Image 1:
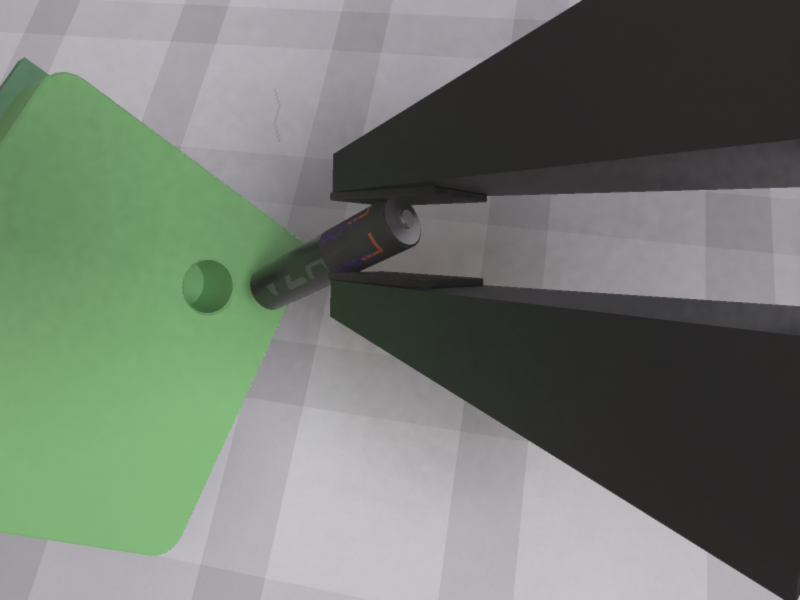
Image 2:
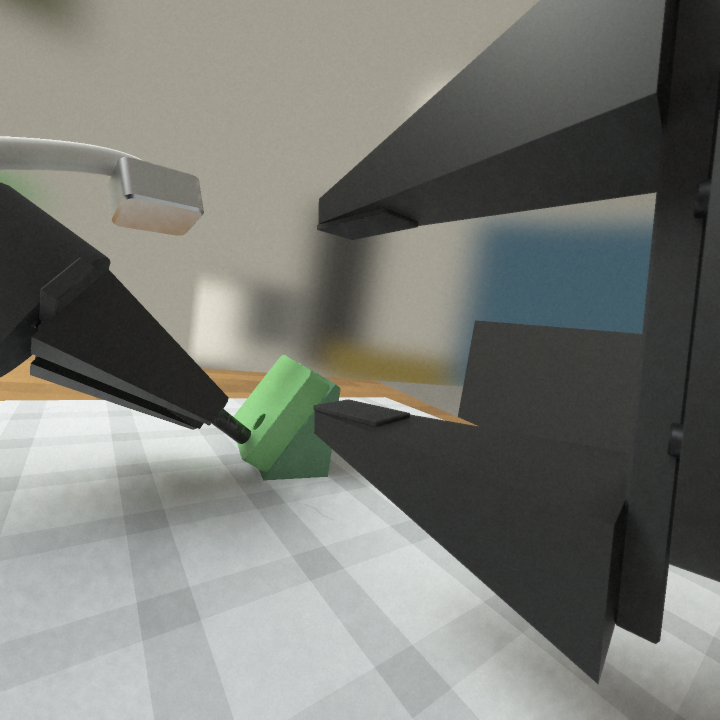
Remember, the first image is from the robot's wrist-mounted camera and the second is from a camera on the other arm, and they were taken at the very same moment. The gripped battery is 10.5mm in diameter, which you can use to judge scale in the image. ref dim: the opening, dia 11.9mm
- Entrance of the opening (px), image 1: (210, 286)
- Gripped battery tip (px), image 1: (268, 288)
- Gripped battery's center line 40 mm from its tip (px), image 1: (388, 228)
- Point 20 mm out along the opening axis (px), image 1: (261, 293)
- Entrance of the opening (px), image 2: (259, 421)
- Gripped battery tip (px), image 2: (244, 436)
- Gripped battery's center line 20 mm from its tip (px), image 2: (223, 420)
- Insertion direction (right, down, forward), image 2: [0.68, 0.59, 0.43]
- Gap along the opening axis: 3.3 mm
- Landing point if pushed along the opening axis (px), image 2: (248, 439)
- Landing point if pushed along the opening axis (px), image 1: (260, 288)
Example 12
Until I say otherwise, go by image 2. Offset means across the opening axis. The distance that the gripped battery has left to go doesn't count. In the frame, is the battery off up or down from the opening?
down
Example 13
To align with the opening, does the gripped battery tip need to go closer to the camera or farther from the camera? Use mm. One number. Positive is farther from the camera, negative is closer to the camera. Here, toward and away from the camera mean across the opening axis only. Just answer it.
+3.5
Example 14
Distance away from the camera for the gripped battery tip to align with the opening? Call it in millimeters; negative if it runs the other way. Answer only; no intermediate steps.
+3.5
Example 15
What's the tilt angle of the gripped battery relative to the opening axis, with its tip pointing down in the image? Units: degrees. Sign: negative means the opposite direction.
+5
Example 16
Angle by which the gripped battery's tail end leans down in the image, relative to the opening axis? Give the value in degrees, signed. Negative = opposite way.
-5
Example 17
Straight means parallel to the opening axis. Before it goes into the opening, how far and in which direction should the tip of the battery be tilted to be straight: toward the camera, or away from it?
20° toward the camera
